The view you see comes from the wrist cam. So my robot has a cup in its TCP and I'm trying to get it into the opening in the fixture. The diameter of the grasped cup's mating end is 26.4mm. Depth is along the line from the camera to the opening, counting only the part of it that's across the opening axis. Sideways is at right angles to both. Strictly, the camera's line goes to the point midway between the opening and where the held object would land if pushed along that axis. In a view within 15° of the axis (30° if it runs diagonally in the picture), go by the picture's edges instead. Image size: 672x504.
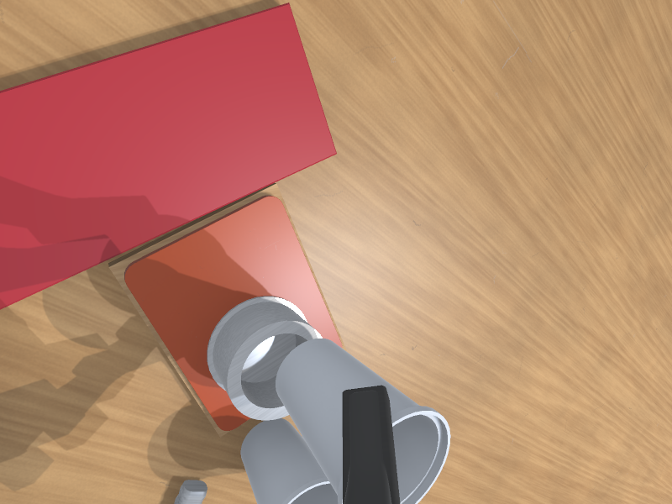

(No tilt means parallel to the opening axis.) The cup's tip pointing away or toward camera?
toward
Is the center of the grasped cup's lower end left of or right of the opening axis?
Right
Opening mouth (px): [280, 371]
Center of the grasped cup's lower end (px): [310, 372]
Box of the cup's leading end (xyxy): [275, 338, 342, 406]
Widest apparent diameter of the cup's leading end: 78 px
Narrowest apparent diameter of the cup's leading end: 54 px
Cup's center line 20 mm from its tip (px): [342, 407]
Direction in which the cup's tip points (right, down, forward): [-0.51, -0.30, 0.80]
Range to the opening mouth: 16.0 cm
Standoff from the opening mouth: 10.3 mm
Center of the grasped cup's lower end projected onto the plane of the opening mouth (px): [298, 359]
